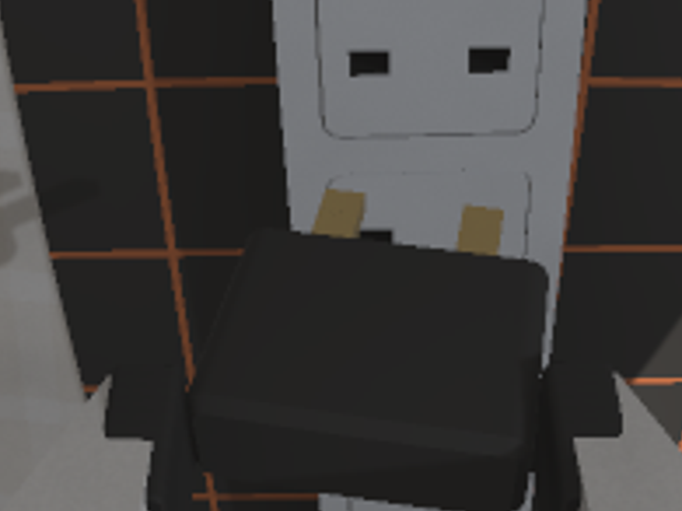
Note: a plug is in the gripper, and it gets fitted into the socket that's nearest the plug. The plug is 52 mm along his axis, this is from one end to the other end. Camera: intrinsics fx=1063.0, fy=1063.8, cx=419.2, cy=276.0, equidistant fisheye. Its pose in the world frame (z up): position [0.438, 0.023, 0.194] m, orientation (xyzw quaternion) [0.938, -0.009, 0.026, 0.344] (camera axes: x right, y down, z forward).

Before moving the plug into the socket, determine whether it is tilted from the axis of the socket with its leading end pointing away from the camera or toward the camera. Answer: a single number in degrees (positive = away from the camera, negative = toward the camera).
-1

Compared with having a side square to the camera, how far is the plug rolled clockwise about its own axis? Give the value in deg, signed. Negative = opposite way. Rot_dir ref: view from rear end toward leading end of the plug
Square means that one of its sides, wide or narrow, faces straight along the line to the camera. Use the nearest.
-9

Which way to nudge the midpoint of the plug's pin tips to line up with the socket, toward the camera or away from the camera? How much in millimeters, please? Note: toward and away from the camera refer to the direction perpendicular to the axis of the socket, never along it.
toward, 5 mm

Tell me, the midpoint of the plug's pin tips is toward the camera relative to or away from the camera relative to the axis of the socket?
away

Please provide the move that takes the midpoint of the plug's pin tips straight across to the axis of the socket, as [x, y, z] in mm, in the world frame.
[4.7, 5.9, 0.0]

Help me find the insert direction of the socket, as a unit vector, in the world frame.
[0.00, 0.00, -1.00]

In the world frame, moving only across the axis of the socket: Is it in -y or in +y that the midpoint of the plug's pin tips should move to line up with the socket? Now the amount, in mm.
+y, 6 mm

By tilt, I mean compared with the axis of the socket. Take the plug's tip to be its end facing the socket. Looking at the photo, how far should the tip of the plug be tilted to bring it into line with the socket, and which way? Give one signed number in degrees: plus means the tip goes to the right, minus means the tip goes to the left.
-12°

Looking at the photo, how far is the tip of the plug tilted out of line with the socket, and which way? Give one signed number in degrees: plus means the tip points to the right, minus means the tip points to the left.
12°

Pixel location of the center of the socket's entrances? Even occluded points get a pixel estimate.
(429, 61)

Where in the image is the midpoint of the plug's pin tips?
(414, 206)

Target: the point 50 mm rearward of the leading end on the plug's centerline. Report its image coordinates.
(355, 454)

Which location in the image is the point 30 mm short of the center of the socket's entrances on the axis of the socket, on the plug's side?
(441, 151)

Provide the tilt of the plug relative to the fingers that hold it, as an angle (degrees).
11 deg

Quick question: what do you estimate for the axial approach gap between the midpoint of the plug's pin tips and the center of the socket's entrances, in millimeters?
37 mm

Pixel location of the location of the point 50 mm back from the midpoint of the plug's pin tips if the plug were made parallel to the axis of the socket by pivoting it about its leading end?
(435, 448)

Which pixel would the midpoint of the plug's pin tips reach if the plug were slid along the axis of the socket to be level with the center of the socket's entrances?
(404, 89)
